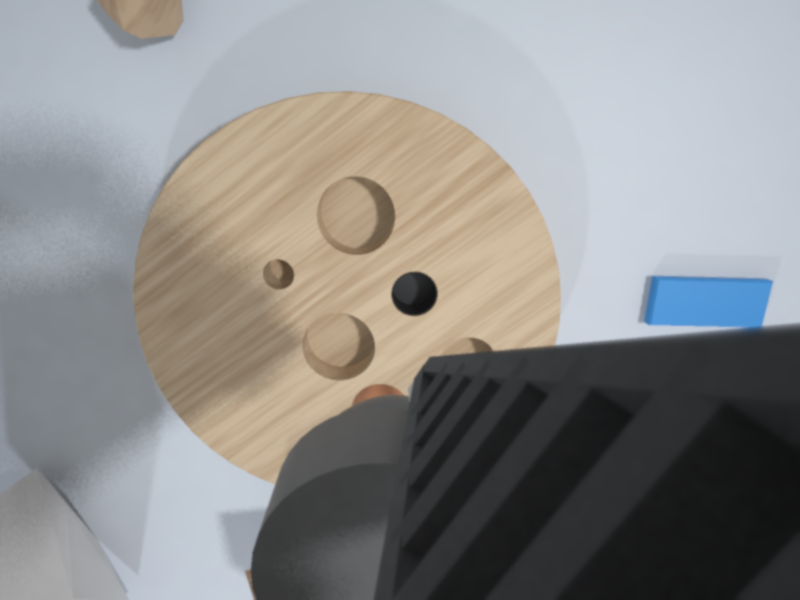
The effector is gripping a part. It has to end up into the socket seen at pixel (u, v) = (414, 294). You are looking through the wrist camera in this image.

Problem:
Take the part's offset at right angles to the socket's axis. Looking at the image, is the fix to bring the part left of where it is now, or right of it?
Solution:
The fix is to bring it right.

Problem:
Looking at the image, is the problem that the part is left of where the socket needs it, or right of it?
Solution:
It's left of it.

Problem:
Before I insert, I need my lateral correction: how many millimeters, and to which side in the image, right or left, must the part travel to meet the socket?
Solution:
11 mm, right

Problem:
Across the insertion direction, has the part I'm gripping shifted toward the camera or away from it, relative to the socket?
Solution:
It has shifted away from the camera.

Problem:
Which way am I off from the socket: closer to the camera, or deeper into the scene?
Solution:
Deeper into the scene.

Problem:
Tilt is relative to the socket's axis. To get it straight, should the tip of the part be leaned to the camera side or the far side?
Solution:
Lean it 2° to the camera side.

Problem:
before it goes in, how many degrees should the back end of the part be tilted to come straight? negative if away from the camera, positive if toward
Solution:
-2°

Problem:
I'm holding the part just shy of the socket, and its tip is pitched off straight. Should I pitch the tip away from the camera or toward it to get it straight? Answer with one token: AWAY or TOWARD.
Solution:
TOWARD
